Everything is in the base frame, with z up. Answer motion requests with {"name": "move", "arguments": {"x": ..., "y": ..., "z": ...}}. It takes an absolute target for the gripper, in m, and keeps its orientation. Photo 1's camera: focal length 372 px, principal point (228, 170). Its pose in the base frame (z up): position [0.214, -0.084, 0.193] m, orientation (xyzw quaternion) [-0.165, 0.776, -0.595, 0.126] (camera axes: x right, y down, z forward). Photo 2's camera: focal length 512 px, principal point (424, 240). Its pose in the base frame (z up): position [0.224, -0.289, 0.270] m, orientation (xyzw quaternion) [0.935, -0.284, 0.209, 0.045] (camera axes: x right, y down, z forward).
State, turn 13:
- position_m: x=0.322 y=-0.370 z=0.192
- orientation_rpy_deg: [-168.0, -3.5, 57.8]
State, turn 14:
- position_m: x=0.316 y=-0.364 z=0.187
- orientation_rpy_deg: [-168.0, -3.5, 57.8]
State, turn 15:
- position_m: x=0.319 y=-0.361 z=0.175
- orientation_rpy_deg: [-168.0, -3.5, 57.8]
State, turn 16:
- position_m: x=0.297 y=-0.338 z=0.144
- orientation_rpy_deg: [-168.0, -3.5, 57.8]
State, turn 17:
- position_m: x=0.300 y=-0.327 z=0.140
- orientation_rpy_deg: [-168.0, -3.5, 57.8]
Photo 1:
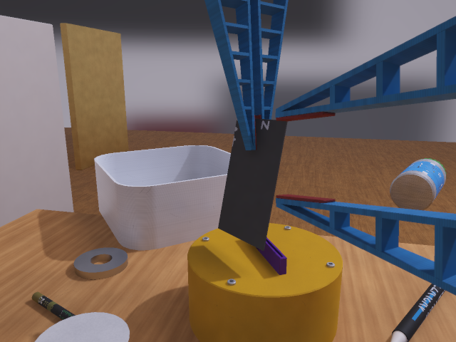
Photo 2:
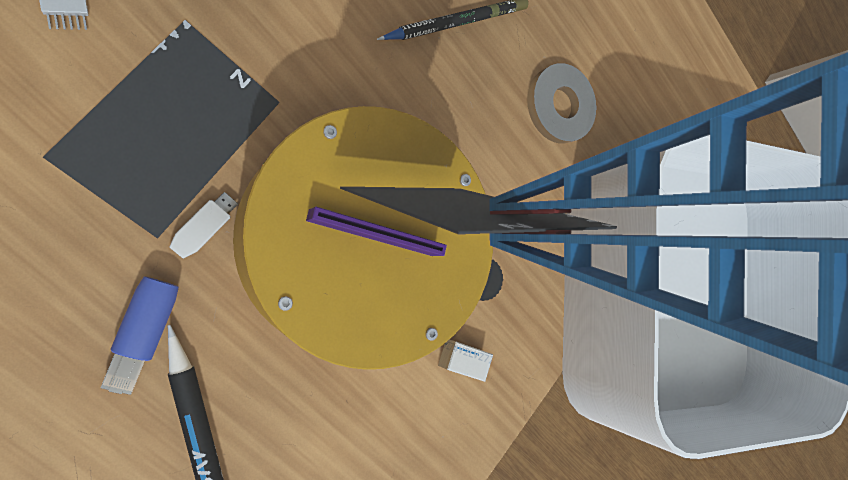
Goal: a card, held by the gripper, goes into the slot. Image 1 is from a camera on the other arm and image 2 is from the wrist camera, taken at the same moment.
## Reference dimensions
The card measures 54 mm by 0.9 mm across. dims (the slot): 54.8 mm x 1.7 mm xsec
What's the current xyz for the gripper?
x=0.300 y=-0.327 z=0.140
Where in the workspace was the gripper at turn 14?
x=0.316 y=-0.364 z=0.187
